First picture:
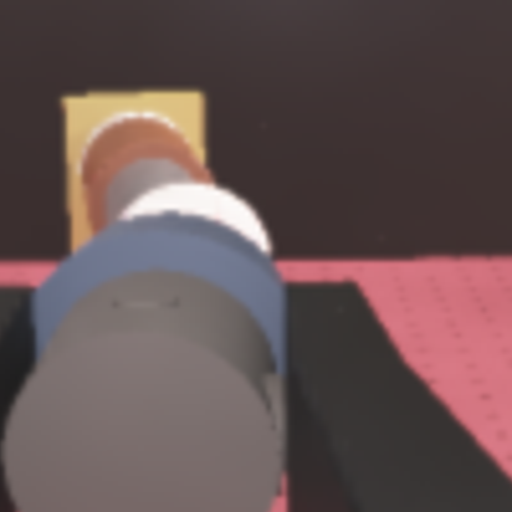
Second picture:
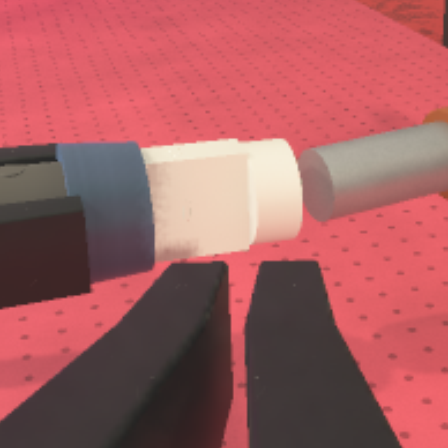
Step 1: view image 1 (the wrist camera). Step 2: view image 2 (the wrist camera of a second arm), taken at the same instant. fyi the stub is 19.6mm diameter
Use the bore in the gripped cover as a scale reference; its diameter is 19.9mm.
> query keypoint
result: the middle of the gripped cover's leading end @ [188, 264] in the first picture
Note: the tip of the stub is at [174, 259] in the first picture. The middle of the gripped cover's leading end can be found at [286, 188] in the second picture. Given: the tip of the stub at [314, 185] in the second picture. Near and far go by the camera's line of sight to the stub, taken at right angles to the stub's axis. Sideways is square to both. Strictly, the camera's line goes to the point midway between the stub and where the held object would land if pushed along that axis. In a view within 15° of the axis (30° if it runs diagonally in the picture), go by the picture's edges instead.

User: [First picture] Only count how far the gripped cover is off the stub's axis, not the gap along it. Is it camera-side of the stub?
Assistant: Yes.
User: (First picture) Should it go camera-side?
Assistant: No.
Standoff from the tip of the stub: 9.1 mm
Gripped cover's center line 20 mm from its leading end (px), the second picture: [210, 198]
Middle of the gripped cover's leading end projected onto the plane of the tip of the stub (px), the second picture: [317, 181]
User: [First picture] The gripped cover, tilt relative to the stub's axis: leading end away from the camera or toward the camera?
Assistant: Away
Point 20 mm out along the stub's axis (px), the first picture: [188, 293]
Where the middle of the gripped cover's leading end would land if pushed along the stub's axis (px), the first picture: [182, 249]
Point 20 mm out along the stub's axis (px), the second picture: [246, 201]
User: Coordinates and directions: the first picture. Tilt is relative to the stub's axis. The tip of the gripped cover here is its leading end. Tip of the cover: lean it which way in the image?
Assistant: Left
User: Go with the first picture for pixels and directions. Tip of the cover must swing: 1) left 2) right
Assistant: 1
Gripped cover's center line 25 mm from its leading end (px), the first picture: [178, 307]
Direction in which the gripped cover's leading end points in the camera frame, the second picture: [0.96, -0.12, 0.27]
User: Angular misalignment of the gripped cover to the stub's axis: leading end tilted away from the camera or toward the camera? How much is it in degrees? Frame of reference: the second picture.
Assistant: Toward, 8 degrees
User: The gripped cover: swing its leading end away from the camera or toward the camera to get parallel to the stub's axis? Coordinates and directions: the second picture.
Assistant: Away
